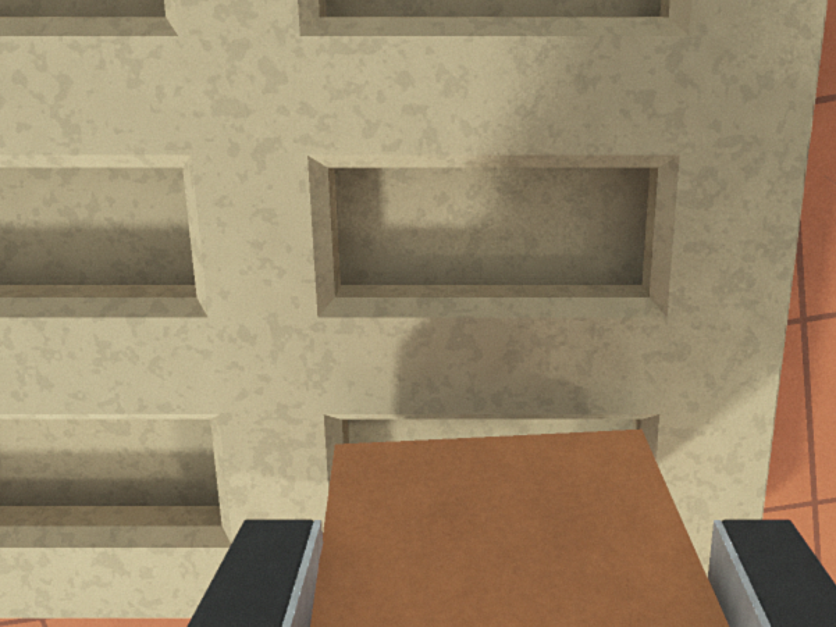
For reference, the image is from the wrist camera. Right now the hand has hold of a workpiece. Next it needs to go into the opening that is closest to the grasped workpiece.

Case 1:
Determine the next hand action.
Tilt the workpiece's tail end 4° to the left and 6° toward the viewer, pivoting on its leading end. Move the workpiece 5 mm away from the viewer. Then push it straight in.
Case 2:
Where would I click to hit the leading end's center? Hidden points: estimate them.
(490, 482)
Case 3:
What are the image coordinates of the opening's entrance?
(491, 482)
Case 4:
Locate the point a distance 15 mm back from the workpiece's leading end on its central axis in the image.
(503, 579)
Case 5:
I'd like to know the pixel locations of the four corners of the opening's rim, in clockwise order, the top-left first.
(339, 427), (643, 427), (636, 535), (345, 535)
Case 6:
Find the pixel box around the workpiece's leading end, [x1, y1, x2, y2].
[335, 428, 641, 534]
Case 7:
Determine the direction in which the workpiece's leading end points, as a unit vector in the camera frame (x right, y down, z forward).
[-0.08, -0.38, 0.92]
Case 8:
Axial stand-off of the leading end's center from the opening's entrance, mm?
7 mm
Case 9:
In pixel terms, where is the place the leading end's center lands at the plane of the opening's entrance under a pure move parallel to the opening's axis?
(489, 451)
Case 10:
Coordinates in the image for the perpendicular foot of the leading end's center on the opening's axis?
(492, 515)
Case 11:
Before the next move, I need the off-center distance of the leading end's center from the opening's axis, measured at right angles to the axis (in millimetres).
5
